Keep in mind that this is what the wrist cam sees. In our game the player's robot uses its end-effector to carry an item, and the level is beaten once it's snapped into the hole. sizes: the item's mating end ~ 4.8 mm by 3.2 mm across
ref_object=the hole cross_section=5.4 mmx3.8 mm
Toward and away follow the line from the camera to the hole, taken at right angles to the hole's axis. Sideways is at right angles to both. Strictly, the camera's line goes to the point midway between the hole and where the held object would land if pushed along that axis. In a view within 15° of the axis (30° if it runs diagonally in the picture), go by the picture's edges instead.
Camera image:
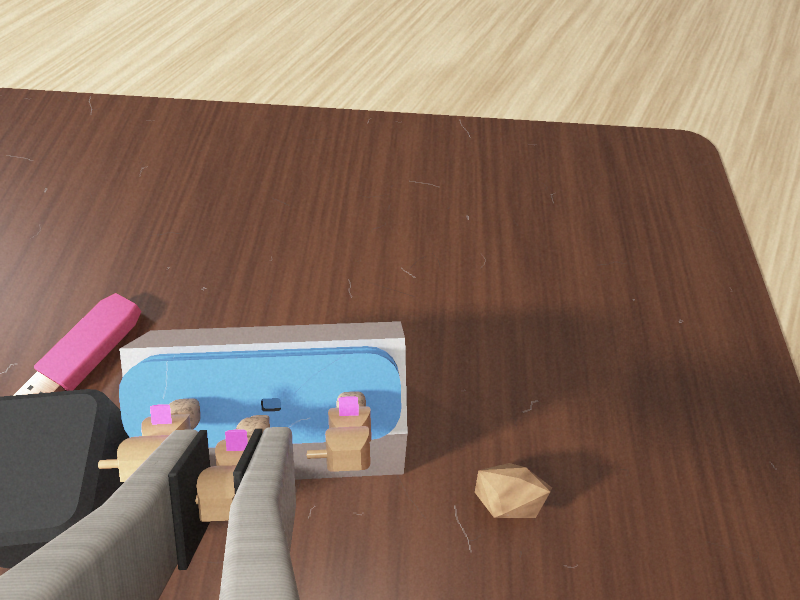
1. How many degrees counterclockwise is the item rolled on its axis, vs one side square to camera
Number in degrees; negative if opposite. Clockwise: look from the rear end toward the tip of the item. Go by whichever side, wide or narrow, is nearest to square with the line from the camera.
28
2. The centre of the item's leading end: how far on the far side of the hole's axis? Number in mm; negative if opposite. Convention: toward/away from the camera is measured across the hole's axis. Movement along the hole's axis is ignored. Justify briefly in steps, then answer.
Tip at [261, 418], hole at [271, 404]
Gap along the axis ≈ 8.4 mm
Pushed straight in, it lands at [267, 407]
Its miss has a component of 3.4 px away from the camera
Scale that way ≈ 3.44 px/mm
Offset = 3.4 / 3.44 = 1.0 mm
Final answer: 1.0
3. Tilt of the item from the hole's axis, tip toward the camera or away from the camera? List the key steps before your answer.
Tip at [261, 418]
30 mm back along its center line: [233, 476]
If it were straight, that would be at [235, 471]
The difference has a component of 5.4 px away from the camera
At about 4.44 px/mm, that's 5.4 / 4.44 = 1.2 mm
Its rear end leans asin(1.2 / 30) = 2° that way, so its tip points toward the camera
Final answer: Toward
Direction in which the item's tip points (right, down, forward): [-0.04, -0.21, 0.98]
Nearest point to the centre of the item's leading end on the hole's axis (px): [265, 416]
